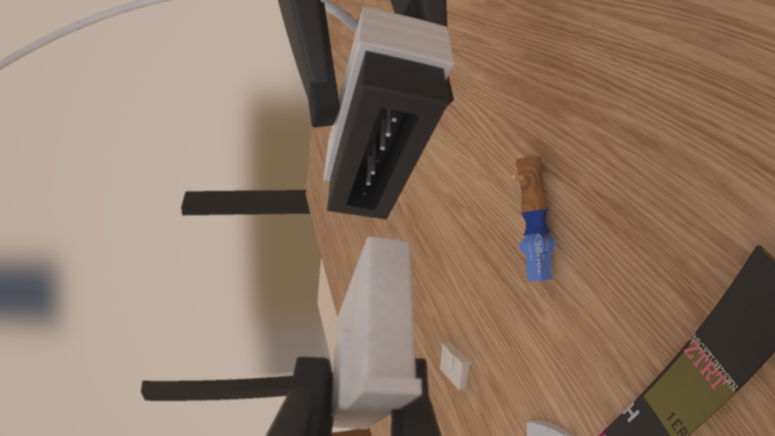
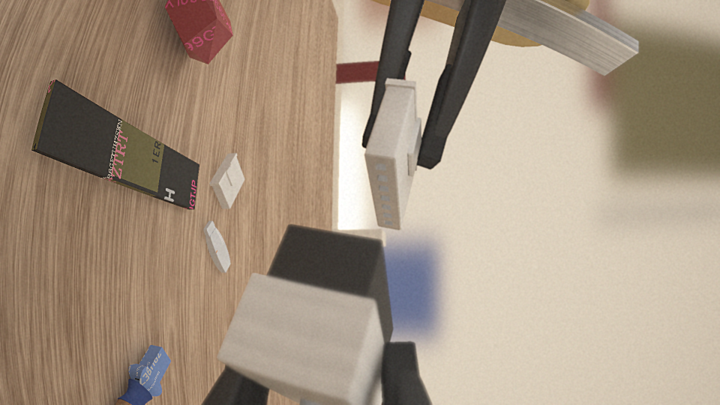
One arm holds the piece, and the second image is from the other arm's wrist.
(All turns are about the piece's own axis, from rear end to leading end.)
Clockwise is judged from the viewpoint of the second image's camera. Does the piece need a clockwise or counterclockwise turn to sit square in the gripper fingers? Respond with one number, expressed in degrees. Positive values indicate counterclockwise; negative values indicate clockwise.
-16
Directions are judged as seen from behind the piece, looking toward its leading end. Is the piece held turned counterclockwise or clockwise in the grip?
clockwise
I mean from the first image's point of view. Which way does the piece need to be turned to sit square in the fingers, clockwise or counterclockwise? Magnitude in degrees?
counterclockwise, 16°
